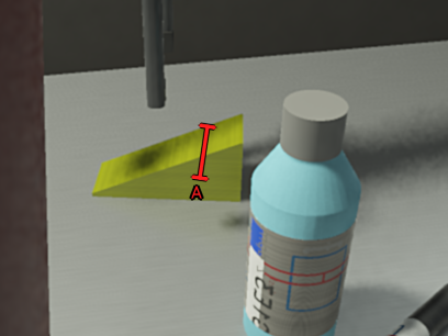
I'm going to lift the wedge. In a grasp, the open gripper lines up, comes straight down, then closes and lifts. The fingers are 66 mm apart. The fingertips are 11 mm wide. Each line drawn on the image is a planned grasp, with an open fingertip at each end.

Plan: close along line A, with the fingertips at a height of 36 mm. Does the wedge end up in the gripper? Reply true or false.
true
